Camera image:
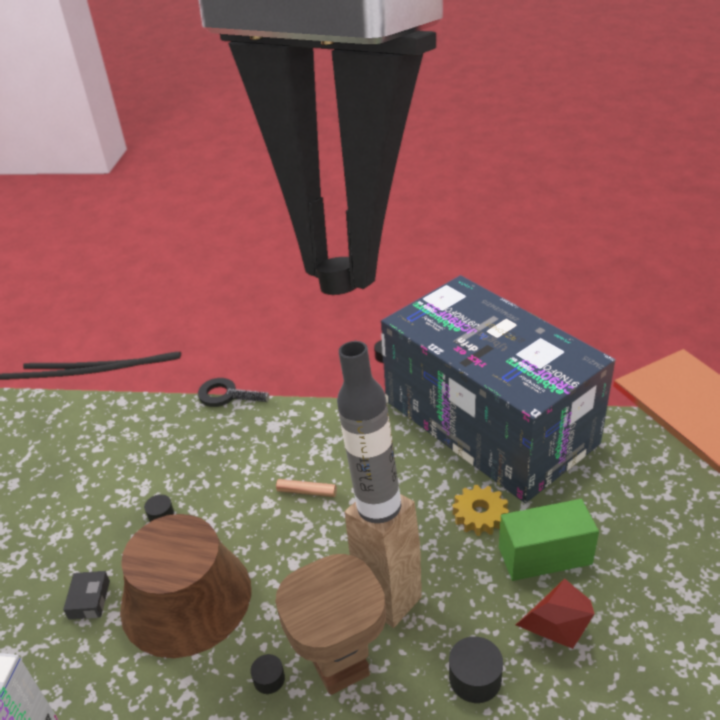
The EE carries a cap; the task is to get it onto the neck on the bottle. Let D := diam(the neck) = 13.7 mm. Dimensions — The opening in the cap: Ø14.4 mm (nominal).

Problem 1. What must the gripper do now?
Swing the cap's tail end 8° toward the viewer, pivoting on its leading end. Shift the cap 0.0010 m to the right and 0.0087 m toward the viewer. Then push it straight on.
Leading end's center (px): (340, 287)
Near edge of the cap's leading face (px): (341, 294)
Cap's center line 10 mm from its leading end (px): (336, 266)
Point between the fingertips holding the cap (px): (339, 279)
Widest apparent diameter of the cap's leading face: 40 px
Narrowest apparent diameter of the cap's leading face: 15 px
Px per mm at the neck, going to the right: 2.2
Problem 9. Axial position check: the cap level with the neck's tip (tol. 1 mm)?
No
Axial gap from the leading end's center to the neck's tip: 0.0287 m
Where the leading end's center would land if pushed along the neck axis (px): (349, 338)
